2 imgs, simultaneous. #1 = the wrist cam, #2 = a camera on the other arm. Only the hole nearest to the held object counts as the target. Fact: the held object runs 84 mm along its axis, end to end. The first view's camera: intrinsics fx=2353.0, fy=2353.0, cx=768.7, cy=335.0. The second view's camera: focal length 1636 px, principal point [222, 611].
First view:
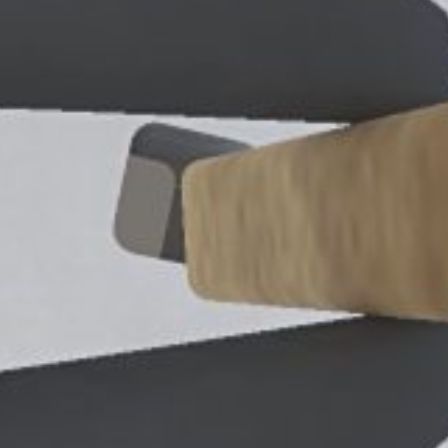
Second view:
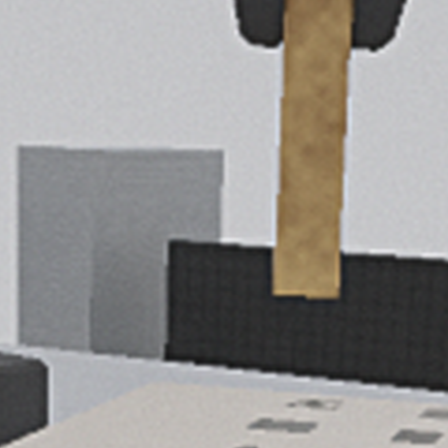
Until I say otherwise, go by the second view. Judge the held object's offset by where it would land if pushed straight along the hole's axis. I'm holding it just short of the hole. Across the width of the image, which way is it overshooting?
To the right.

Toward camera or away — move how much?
1 mm toward the camera.

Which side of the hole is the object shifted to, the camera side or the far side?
The far side, 1 mm.
